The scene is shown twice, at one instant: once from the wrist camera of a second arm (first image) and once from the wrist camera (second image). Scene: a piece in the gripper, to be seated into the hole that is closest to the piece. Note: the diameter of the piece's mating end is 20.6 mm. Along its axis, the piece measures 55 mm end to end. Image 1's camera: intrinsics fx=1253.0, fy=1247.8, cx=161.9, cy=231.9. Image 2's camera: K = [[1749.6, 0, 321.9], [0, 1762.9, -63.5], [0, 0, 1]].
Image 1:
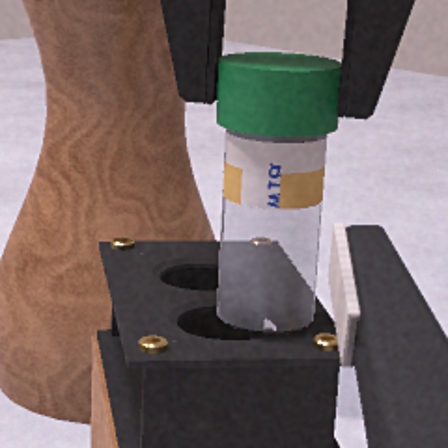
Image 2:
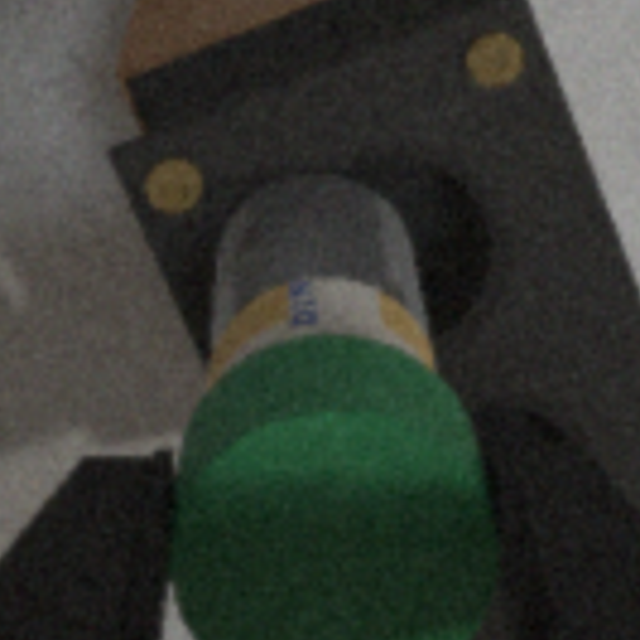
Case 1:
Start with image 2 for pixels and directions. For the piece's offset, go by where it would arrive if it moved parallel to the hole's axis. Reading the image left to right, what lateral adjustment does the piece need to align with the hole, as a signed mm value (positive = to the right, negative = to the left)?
+8.1 mm
